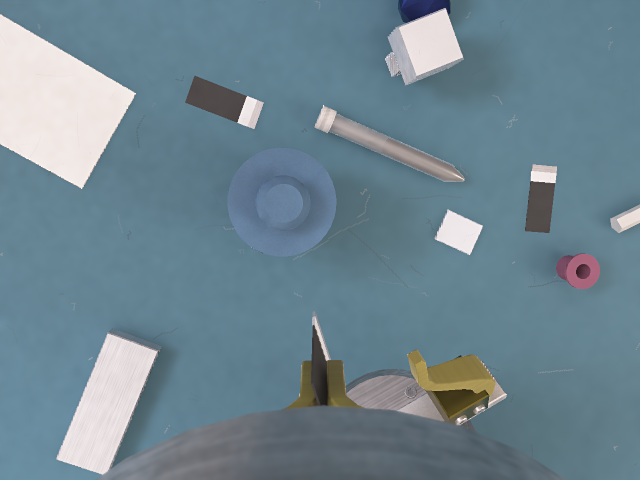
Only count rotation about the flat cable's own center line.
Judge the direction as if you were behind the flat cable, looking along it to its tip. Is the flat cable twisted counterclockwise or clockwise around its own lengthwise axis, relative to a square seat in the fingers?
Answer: counterclockwise

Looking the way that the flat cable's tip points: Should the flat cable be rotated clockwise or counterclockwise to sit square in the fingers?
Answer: clockwise

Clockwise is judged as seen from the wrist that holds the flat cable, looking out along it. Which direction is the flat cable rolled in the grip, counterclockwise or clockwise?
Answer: counterclockwise

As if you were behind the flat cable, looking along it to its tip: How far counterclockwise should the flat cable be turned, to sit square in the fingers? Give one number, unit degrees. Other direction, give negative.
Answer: -16
